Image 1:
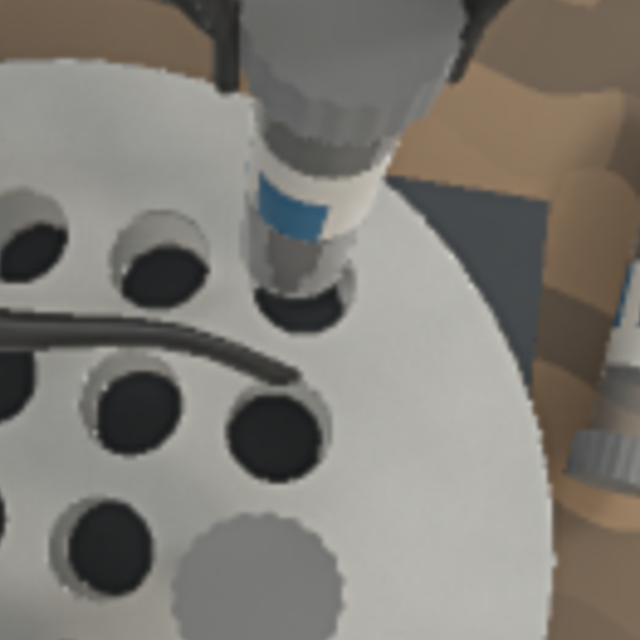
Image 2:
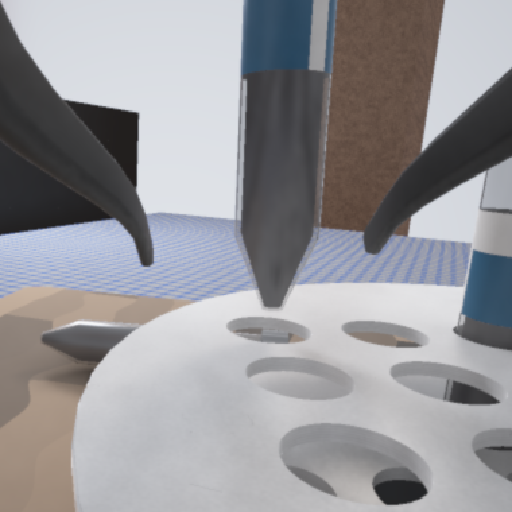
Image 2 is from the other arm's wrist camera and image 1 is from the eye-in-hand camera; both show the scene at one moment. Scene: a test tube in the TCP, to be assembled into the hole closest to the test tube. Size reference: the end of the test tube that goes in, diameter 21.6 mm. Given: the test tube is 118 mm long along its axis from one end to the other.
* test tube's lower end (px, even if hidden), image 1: x=288, y=271
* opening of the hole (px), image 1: x=303, y=283
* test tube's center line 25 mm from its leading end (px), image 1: x=296, y=237
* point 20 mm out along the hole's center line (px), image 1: x=309, y=262
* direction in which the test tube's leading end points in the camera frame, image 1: [0.05, 0.37, 0.93]
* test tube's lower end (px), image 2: x=272, y=308
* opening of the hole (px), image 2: x=268, y=329
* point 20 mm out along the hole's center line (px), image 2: x=275, y=258
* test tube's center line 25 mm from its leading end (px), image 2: x=277, y=214
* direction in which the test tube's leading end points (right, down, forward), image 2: [-0.01, 0.97, 0.23]
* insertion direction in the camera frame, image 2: [-0.04, 0.97, 0.25]
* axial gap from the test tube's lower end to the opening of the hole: 7.0 mm
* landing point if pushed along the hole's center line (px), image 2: x=269, y=333
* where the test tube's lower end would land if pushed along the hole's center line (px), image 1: x=286, y=279
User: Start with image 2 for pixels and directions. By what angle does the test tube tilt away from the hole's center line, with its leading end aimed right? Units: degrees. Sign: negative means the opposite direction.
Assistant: 2.2
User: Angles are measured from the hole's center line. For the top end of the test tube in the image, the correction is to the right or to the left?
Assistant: right
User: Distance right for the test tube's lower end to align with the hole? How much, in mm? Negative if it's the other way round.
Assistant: -0.5
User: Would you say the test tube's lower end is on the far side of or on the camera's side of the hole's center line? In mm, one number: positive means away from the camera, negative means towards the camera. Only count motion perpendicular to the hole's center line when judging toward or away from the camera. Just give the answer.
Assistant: -3.9
